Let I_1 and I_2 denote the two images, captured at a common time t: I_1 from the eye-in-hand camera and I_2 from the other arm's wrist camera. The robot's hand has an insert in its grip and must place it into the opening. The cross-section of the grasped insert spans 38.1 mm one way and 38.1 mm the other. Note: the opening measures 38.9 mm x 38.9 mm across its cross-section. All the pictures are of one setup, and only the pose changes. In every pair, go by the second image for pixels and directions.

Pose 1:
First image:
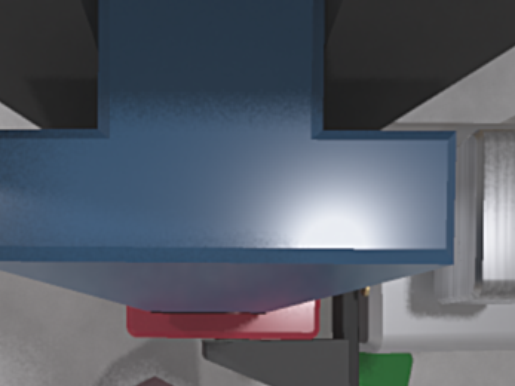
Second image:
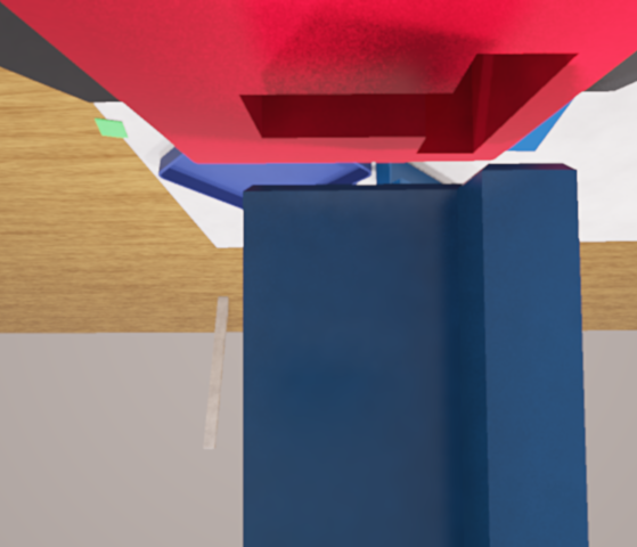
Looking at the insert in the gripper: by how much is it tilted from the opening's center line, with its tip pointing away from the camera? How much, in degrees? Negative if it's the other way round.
0
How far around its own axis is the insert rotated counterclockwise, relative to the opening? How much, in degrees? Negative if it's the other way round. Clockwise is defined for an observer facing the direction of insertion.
0
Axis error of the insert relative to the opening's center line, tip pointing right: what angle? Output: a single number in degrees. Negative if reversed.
0
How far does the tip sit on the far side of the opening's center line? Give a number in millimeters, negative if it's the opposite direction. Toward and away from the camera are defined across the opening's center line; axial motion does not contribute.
0.0
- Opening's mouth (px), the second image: (381, 118)

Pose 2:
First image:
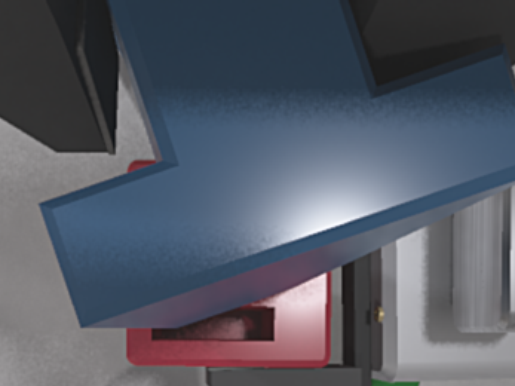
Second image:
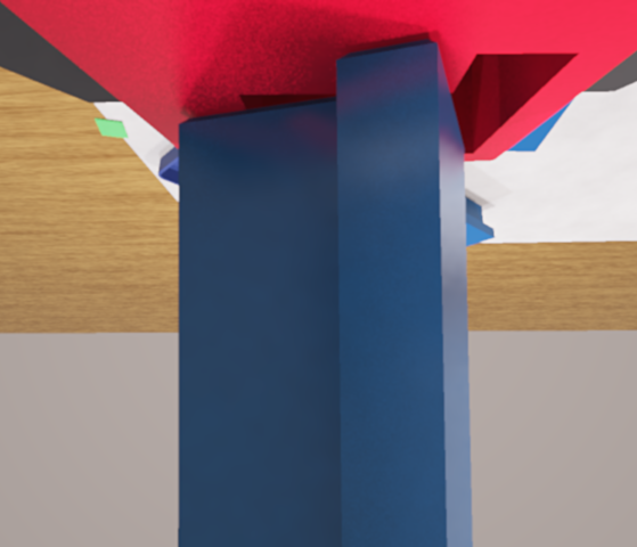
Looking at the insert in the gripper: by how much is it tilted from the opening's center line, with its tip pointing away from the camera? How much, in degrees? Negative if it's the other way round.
0
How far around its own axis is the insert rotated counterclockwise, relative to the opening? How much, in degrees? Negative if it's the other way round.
+19
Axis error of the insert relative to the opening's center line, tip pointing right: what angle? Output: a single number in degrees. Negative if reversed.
0
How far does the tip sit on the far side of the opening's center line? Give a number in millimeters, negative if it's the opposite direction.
-0.5
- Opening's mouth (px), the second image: (381, 118)

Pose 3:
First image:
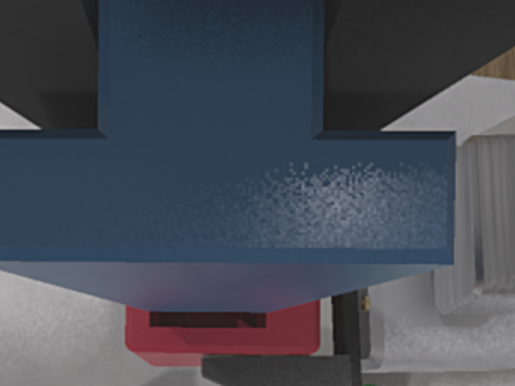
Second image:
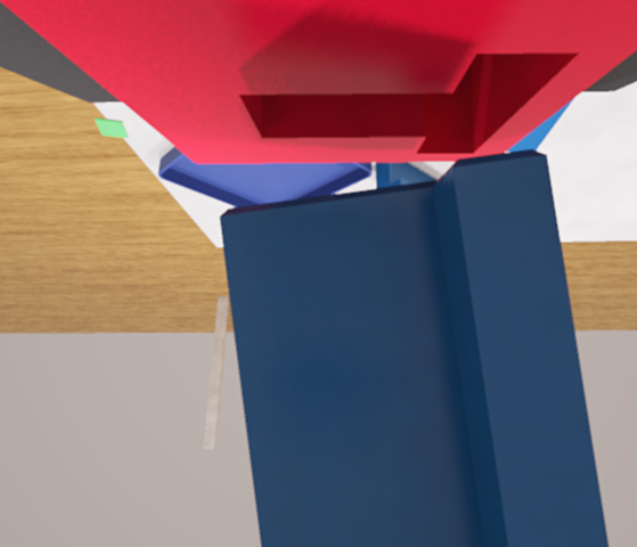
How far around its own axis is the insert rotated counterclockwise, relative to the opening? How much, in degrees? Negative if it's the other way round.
0
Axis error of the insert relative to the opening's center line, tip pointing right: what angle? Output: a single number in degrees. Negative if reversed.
-7
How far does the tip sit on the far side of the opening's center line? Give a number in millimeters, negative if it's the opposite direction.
-0.4
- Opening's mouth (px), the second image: (381, 118)

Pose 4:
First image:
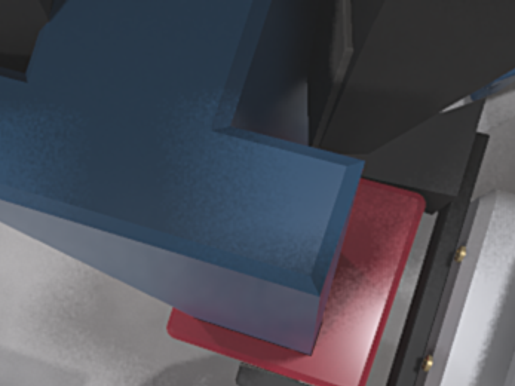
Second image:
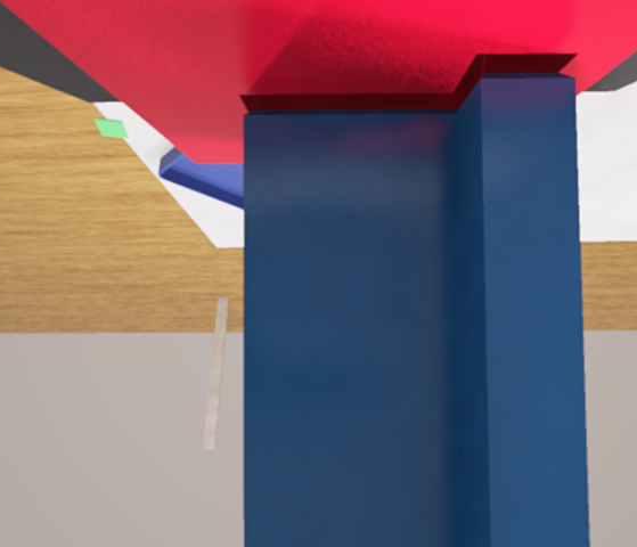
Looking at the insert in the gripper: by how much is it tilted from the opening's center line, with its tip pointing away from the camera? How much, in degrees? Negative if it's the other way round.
0
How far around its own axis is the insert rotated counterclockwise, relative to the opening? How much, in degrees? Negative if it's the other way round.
0
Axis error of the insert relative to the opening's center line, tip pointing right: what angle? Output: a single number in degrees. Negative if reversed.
0
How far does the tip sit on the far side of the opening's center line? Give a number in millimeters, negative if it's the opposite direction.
0.0
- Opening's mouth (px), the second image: (381, 118)
